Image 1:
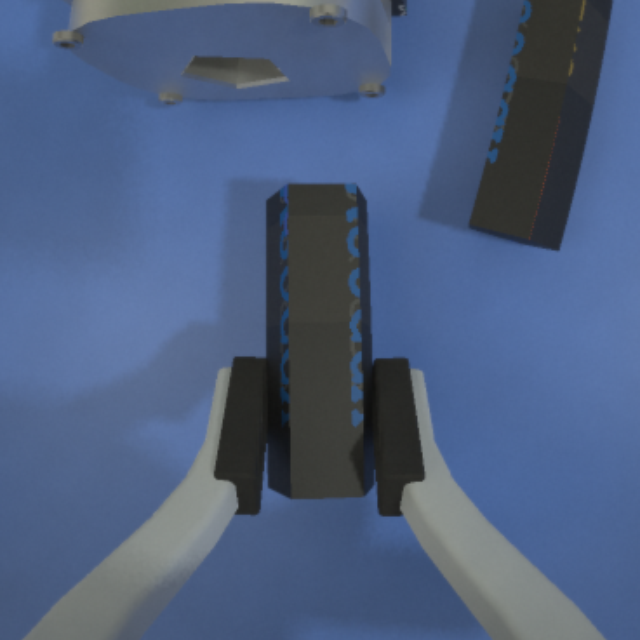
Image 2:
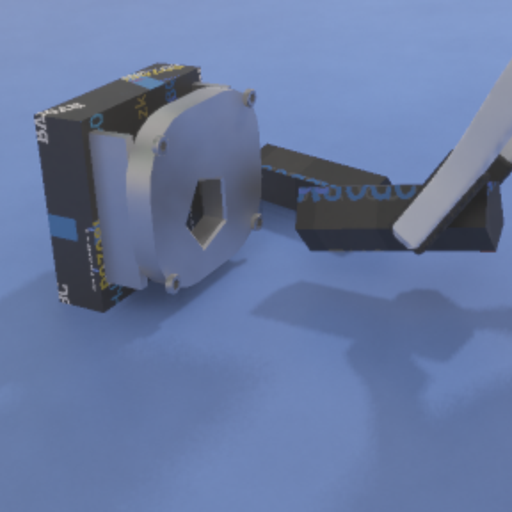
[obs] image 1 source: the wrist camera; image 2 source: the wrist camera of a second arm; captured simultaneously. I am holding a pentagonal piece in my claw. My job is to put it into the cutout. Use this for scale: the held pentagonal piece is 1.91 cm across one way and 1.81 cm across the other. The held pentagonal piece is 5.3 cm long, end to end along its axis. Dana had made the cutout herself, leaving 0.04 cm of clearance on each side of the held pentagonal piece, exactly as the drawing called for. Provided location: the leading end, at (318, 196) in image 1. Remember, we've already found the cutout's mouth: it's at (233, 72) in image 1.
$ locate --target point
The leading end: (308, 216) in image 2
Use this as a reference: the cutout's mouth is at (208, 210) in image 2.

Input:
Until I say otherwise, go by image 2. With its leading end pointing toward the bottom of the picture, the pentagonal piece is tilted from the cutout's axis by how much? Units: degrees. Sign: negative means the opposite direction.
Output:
9.8
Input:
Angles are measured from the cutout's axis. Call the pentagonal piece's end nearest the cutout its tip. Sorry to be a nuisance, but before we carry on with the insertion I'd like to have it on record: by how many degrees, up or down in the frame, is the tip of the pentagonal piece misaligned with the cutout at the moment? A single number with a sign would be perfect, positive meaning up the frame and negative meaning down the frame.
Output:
-9.8°
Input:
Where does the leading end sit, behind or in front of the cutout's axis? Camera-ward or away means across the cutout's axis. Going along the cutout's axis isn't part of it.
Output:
Behind
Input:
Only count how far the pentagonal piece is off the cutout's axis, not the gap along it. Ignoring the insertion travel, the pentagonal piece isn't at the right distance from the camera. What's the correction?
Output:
Bring it closer to the camera.
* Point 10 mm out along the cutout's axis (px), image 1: (230, 123)
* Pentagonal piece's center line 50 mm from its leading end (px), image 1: (323, 475)
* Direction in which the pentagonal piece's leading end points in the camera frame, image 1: [-0.02, -0.95, 0.32]
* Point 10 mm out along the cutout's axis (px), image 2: (238, 215)
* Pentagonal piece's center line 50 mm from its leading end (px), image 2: (484, 213)
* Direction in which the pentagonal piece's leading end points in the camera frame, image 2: [-0.88, 0.03, 0.47]
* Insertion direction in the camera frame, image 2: [-0.86, -0.14, 0.49]
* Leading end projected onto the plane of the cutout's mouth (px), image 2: (239, 203)
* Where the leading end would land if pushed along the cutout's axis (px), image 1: (322, 75)
